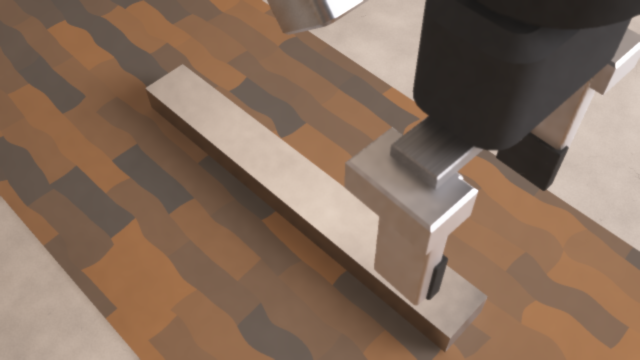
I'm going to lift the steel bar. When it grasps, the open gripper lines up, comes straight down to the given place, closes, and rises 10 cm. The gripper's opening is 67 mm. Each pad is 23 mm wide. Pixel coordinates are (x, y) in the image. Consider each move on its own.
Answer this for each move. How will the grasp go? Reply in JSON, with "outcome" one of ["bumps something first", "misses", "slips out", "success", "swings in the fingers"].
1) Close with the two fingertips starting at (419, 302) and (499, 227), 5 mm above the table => {"outcome": "bumps something first"}
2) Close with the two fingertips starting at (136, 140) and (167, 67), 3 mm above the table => {"outcome": "slips out"}
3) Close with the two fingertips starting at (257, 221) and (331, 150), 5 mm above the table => {"outcome": "success"}
